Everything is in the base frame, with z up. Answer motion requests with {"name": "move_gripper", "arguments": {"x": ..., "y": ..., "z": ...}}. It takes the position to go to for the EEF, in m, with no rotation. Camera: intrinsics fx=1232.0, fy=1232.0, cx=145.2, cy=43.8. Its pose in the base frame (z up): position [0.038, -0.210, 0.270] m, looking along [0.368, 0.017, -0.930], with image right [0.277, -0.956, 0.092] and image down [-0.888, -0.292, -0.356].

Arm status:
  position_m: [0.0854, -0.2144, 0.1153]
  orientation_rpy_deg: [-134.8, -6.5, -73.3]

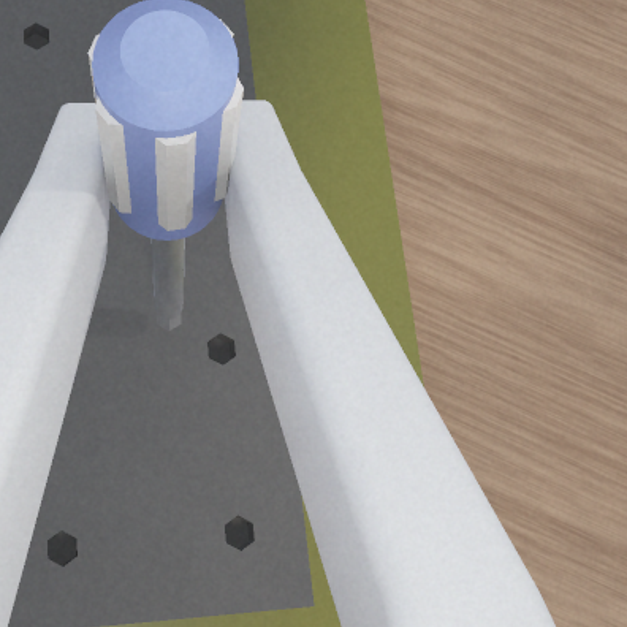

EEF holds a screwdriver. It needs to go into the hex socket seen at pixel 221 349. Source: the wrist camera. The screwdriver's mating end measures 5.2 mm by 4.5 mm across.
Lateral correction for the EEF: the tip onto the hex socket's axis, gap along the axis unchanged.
{"name": "move_gripper", "arguments": {"x": 0.0837, "y": -0.2261, "z": 0.1153}}
